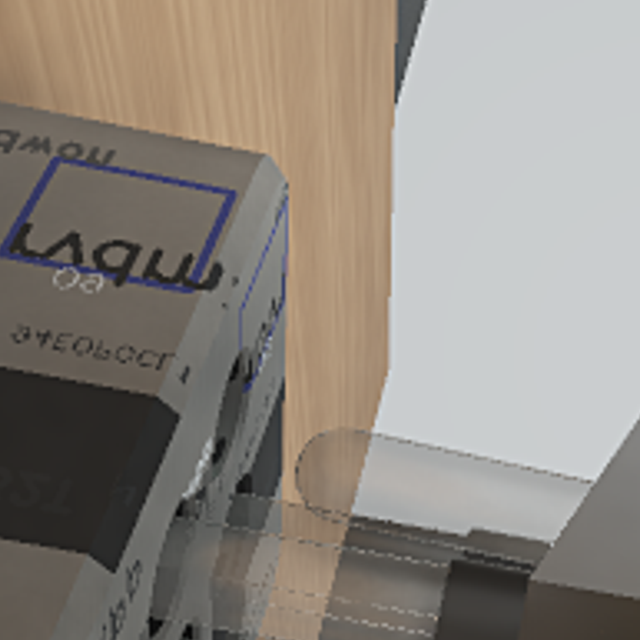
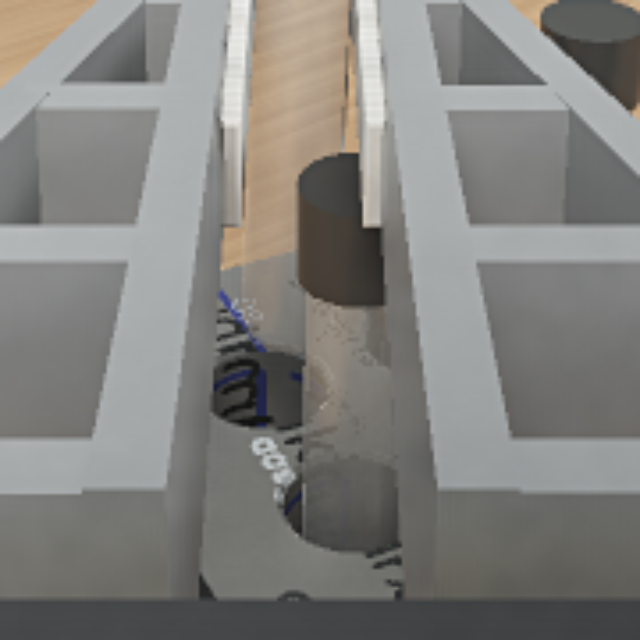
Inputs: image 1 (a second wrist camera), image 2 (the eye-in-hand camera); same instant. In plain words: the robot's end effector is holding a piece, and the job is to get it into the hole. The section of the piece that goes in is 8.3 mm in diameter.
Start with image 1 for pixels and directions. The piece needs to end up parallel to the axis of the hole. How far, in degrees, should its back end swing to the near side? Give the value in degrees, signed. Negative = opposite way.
1
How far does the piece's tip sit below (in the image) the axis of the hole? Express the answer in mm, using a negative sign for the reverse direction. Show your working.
Tip at (297, 464), hole at (232, 415)
Gap along the axis ≈ 6.8 mm
Pushed straight in, it lands at (220, 449)
Its miss has a component of 35.8 px toward the bottom of the picture
Scale that way ≈ 11.45 px/mm
Offset = 35.8 / 11.45 = 3.1 mm
Answer: 3.1
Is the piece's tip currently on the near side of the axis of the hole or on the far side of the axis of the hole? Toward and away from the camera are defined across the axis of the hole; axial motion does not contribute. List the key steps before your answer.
Image 1: tip at (297, 464), hole at (232, 415)
Image 2: tip at (286, 343), hole at (265, 384)
Let g be the gap along the axis, d the offset away from image 1's camera, and s the offset downward in image 1
s ≈ 3.1 mm
In image 1 it looks 6.2 mm out along the axis: 0.98 g + 0.19 d = 6.2
In image 2 it looks 1.9 mm across the axis (right is positive): 0.41 d + 0.91 s = 1.9
Solving: g = 6.8 mm, d = -2.2 mm
Answer: near side
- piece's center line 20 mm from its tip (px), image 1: (521, 513)
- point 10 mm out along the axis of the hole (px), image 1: (344, 436)
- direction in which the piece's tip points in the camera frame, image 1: [-0.97, -0.22, -0.08]
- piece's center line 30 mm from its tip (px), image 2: (301, 39)
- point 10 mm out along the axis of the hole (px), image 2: (265, 290)
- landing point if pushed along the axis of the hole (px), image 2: (285, 407)
